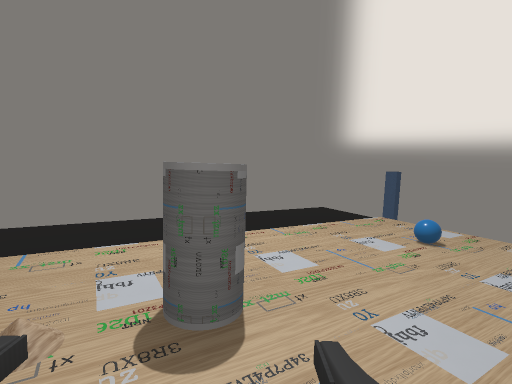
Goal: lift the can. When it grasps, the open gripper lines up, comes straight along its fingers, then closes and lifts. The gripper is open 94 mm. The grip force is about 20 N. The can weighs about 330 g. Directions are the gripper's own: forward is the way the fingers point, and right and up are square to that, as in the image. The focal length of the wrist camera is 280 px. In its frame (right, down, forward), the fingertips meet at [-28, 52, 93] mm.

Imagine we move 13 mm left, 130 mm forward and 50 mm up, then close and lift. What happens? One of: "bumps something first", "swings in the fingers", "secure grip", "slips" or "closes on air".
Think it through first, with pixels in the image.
Open fingertips: [140, 175] and [262, 179]
Their height above the table: 111 mm
Way in: clear.
The fingers overlap it by 24 mm from their tips.
Width at the pads: 62 mm
Once gripped, the pads press on it about 20° from head-on.
Weight: about 330 g
Center of mass: [205, 237]
The pads can hold that.
Answer: secure grip

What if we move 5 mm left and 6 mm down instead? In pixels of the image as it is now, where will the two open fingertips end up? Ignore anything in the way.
[13, 363] and [297, 367]

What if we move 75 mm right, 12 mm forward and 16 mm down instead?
[254, 368] and [495, 371]

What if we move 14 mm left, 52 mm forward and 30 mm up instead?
[80, 220] and [267, 226]
